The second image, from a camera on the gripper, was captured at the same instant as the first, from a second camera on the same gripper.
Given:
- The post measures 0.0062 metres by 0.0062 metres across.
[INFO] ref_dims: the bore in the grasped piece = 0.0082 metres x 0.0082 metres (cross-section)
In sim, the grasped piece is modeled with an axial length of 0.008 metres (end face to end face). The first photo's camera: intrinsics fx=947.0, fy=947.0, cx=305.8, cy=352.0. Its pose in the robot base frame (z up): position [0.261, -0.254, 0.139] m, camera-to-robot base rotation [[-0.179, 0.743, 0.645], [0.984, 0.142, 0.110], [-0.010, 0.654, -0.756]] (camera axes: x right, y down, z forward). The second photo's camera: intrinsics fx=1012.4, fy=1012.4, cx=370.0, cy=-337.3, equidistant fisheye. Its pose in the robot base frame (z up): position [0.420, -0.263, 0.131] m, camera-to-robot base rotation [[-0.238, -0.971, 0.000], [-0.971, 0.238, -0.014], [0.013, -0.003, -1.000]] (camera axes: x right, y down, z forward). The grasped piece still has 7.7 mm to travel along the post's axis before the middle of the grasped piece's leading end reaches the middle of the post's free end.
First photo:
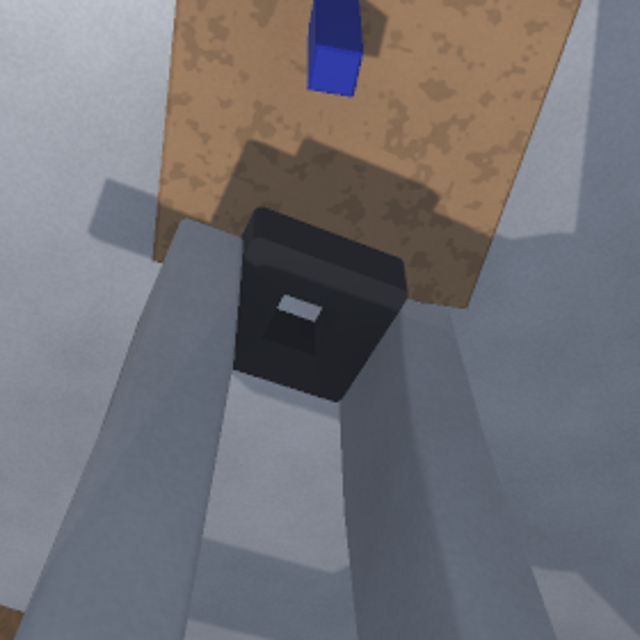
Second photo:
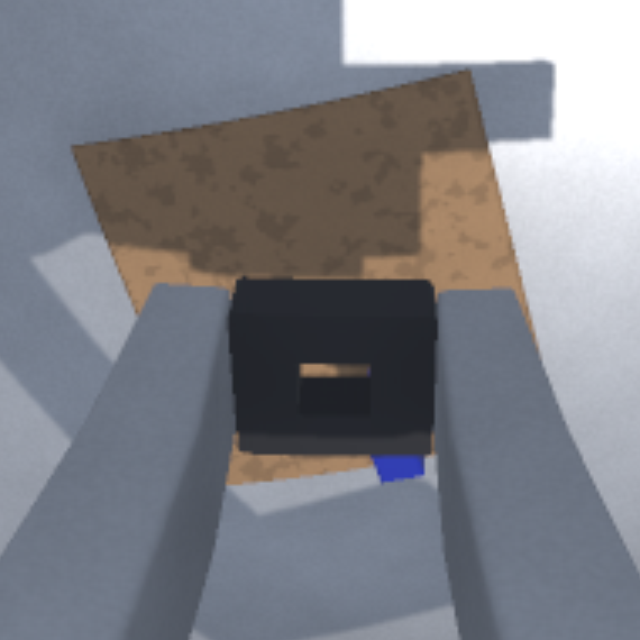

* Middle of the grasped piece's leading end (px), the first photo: [300, 292]
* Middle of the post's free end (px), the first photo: [334, 72]
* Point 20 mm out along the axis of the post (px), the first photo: [337, 149]
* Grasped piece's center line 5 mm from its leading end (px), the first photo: [300, 313]
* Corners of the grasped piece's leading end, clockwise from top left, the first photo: [256, 203], [406, 259], [337, 369], [199, 323]
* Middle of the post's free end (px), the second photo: [398, 467]
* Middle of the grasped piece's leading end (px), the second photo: [335, 351]
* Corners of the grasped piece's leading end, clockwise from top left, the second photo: [235, 275], [433, 277], [429, 416], [245, 413]
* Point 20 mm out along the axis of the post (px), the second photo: [404, 570]
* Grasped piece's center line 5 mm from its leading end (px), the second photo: [334, 376]
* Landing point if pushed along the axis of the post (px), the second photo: [336, 314]
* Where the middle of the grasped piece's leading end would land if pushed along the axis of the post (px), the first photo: [301, 260]
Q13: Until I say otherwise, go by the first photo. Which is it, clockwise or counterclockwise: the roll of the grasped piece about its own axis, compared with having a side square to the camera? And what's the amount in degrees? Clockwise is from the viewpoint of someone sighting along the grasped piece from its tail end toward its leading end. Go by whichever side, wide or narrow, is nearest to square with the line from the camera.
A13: Clockwise, 24°
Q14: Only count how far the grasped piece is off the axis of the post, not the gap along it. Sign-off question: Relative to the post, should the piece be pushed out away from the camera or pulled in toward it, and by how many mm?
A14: In toward the camera, 29.6 mm
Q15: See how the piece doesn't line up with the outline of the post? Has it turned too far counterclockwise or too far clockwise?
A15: clockwise
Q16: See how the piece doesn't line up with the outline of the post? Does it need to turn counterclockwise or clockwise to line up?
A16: counterclockwise
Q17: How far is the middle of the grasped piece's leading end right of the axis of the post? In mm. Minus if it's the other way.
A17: -4.6
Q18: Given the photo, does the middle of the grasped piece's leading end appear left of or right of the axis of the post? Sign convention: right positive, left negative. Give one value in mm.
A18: -4.6
